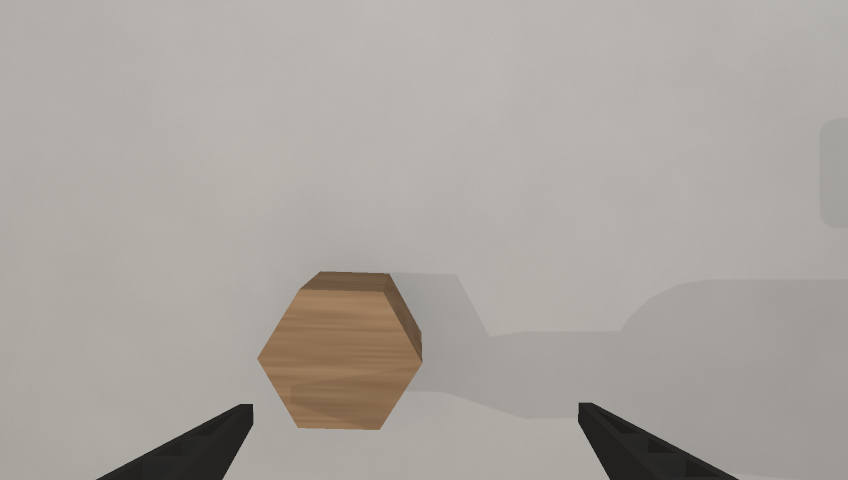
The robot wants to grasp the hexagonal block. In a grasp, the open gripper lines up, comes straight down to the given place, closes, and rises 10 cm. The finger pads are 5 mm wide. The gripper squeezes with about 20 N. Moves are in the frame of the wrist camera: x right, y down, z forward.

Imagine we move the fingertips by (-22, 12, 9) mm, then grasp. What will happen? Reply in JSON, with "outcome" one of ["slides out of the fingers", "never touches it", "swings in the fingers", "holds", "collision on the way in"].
{"outcome": "never touches it"}

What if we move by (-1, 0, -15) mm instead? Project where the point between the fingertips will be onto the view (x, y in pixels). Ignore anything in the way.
(410, 437)
